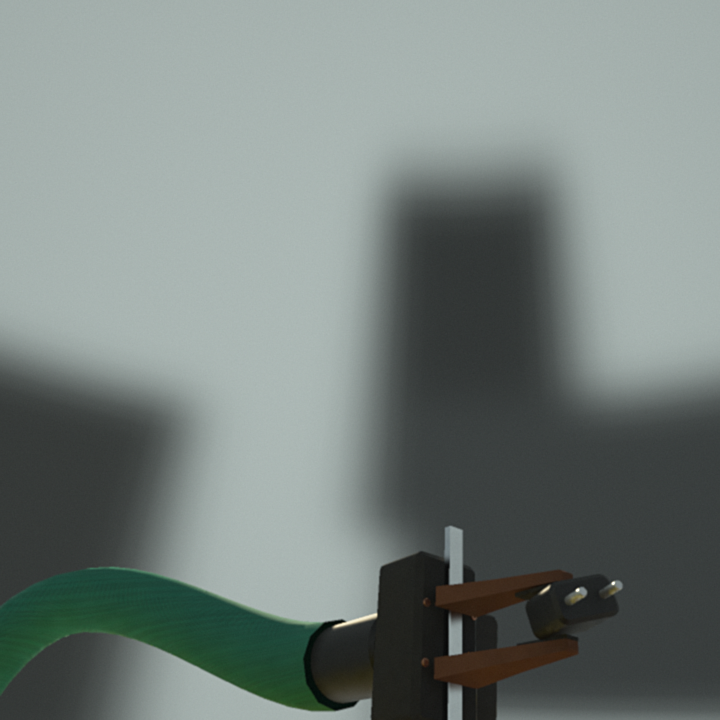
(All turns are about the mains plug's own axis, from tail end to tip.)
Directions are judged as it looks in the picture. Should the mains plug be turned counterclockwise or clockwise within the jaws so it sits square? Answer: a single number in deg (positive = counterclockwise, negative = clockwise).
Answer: -17
